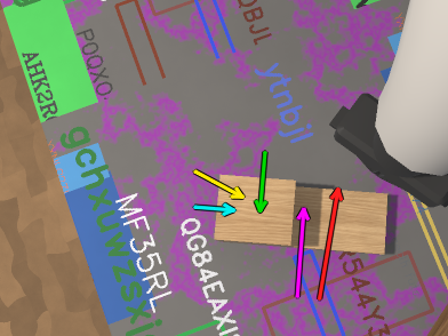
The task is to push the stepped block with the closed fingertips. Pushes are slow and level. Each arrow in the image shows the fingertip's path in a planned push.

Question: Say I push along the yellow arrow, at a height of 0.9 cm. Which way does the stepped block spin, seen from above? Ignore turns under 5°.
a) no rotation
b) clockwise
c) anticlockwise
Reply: a
